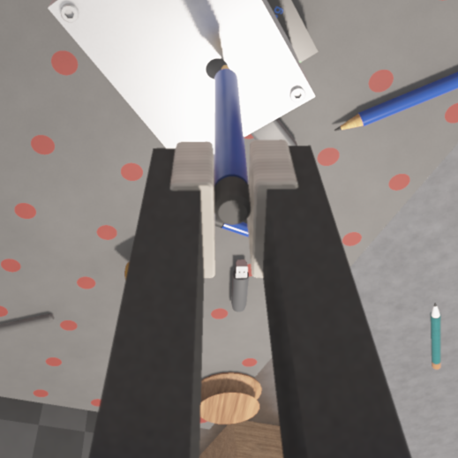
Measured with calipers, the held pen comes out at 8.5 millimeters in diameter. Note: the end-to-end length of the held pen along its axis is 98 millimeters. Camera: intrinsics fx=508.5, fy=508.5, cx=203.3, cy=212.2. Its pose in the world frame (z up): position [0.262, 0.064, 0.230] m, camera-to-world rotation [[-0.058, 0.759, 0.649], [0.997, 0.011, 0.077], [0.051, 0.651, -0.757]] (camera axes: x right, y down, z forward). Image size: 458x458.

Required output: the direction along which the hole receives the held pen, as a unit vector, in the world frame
[0.00, 0.00, -1.00]
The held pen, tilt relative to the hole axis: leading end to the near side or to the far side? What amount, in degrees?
far side, 6°
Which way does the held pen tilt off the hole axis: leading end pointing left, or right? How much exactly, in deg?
right, 3°
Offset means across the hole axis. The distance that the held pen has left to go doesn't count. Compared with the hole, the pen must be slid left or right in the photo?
Left
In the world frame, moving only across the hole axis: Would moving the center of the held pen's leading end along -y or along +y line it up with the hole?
-y
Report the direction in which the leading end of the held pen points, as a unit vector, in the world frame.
[0.09, 0.07, -0.99]
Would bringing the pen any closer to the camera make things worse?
Yes
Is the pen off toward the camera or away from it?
toward
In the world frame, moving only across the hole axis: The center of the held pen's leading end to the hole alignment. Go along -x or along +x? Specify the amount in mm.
+x, 2.7 mm
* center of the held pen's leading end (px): (225, 64)
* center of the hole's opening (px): (216, 69)
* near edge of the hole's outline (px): (214, 58)
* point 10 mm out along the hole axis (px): (218, 80)
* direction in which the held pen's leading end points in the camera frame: [0.02, -0.58, 0.81]
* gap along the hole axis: 1.9 mm
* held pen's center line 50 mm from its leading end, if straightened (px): (238, 134)
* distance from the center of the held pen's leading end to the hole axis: 4.0 mm
